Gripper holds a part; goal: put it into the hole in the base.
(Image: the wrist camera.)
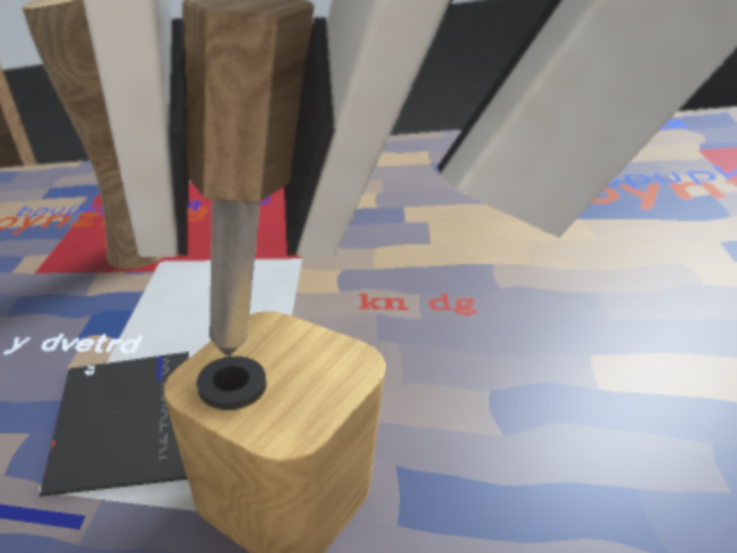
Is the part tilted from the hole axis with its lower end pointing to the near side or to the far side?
Far side

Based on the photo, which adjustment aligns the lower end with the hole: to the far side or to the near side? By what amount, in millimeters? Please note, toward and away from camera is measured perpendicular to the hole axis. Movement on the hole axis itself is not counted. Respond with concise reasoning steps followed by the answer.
Lower end at (227, 352), hole at (230, 378)
Gap along the axis ≈ 8.4 mm
Pushed straight in, it lands at (230, 376)
Its miss has a component of 2.1 px to the far side
Scale that way ≈ 2.44 px/mm
Offset = 2.1 / 2.44 = 0.9 mm
So: Near side, 0.9 mm

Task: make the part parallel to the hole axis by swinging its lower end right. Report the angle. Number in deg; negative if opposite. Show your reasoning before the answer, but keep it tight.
Lower end at (227, 352)
50 mm back along its center line: (238, 157)
If it were straight, that would be at (197, 156)
The difference has a component of 39.7 px right
At about 5.19 px/mm, that's 39.7 / 5.19 = 7.6 mm
Its back end leans asin(7.6 / 50) = 9° that way, so its lower end points left
So: 9
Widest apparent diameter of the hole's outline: 37 px
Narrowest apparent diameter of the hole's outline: 25 px
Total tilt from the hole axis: 9 degrees
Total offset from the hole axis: 0.9 mm
